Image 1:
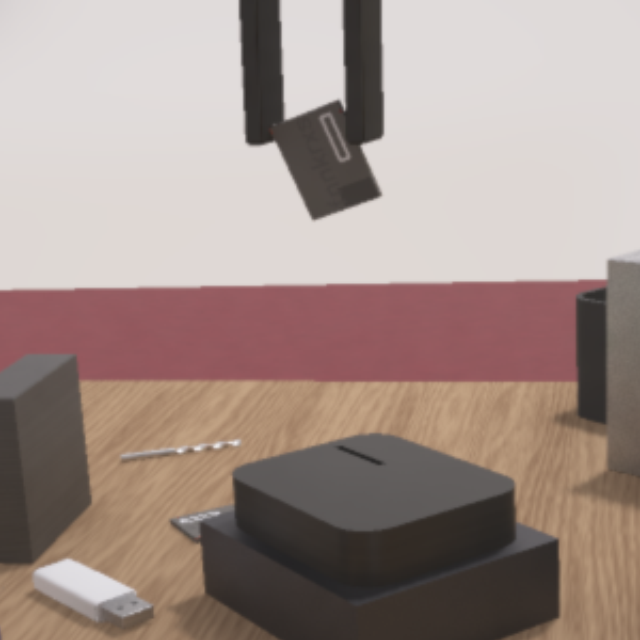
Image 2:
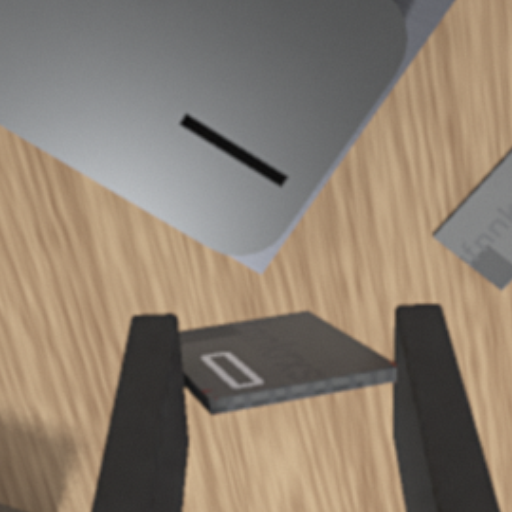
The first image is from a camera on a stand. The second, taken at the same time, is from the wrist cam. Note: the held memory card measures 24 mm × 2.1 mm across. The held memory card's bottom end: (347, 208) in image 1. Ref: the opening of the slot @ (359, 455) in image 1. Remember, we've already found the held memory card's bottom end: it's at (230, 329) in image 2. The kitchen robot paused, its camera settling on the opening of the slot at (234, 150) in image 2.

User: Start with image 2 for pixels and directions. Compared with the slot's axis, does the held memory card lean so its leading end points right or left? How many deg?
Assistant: Left, 17.0°
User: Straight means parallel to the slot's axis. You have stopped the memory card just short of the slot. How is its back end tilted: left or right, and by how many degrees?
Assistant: Right, 17.0°
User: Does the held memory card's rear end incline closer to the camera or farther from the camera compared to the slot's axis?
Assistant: Closer
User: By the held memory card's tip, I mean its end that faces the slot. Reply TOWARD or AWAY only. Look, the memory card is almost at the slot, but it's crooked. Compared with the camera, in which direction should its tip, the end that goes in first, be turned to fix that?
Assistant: TOWARD
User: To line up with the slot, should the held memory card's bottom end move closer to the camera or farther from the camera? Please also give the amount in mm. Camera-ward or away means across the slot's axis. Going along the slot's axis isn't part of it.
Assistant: 0.0 mm
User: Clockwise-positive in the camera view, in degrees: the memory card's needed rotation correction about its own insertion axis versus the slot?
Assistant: 35.5°
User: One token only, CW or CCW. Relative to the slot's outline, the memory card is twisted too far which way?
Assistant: CCW
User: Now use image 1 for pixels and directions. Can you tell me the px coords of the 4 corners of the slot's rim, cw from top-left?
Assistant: (334, 447), (341, 445), (386, 463), (379, 465)
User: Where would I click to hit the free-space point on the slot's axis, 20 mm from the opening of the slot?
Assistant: (356, 395)
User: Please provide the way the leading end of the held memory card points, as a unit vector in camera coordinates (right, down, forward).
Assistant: [0.43, 0.85, 0.31]
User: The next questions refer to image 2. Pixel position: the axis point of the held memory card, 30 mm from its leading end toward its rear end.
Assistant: (301, 385)
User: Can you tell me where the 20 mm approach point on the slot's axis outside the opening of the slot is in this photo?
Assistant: (233, 185)
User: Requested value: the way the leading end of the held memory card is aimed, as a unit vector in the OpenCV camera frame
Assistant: [-0.32, -0.27, 0.91]
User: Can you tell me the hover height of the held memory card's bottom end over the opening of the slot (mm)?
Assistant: 79.7 mm
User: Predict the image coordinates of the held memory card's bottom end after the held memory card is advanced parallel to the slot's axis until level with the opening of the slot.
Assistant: (234, 150)
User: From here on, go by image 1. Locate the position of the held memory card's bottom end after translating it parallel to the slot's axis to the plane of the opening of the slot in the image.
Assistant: (359, 455)
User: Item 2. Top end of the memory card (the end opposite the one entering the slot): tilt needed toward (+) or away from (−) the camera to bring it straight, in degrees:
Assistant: -5.6°
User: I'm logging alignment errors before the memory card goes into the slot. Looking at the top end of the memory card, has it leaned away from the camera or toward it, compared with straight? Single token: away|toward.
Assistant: toward
